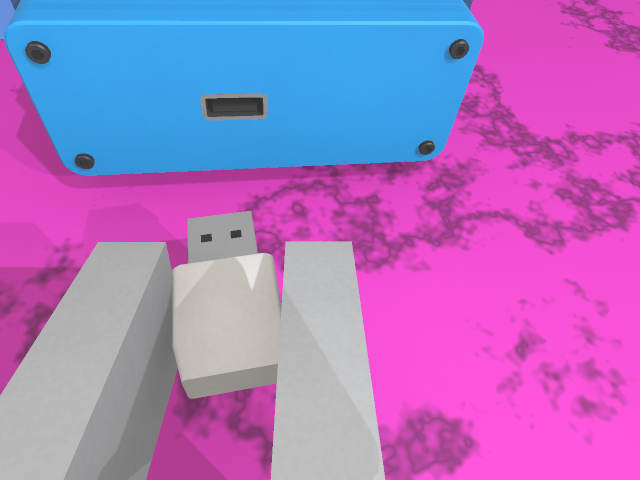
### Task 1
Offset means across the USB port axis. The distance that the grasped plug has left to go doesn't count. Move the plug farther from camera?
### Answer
No

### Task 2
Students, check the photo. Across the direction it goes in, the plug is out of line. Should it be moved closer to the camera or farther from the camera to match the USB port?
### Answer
Closer

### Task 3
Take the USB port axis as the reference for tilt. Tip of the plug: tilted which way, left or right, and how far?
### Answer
3° to the left

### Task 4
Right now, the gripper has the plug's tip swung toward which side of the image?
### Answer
Left

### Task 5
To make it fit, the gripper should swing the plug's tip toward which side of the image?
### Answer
Right

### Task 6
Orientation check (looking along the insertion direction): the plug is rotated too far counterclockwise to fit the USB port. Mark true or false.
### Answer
True

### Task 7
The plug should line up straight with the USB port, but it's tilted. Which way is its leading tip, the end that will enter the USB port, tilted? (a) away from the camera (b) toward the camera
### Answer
a

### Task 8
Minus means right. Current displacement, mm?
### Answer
4 mm
